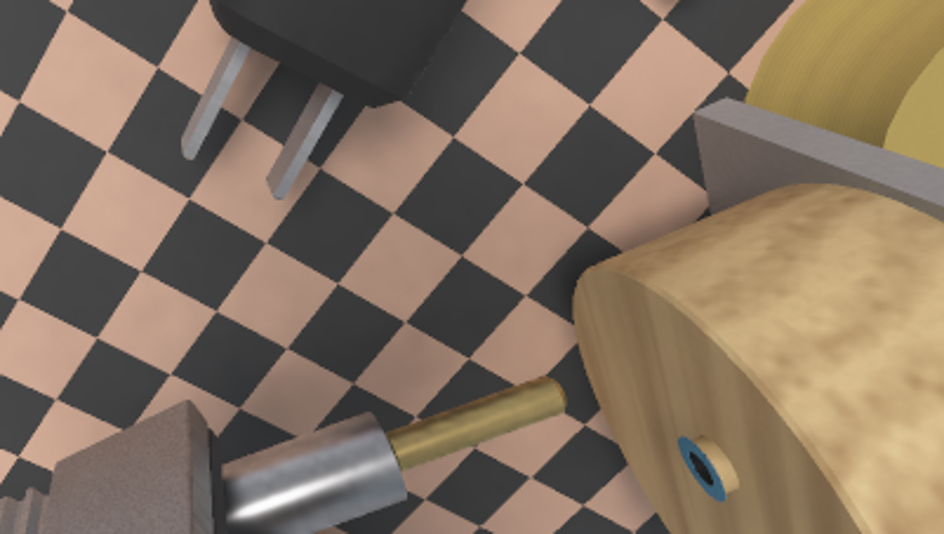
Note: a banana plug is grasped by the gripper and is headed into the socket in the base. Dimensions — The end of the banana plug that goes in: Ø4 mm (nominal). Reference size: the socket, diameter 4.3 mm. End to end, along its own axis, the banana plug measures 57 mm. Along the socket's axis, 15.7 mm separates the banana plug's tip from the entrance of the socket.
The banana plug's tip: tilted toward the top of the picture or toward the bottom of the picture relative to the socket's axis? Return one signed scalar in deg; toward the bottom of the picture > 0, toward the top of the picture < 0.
1

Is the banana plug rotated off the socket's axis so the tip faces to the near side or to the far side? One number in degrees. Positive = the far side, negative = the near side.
8

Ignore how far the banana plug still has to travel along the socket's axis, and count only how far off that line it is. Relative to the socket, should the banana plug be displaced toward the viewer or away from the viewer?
Away from the viewer

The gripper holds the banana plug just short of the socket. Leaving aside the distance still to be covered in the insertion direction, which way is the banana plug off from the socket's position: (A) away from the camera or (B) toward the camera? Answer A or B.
B

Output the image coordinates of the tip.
(558, 392)

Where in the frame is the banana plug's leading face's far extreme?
(554, 395)

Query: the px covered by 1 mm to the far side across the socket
2.8

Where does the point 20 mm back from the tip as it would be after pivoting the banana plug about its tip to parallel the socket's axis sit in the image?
(370, 467)

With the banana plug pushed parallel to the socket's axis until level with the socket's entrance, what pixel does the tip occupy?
(717, 329)
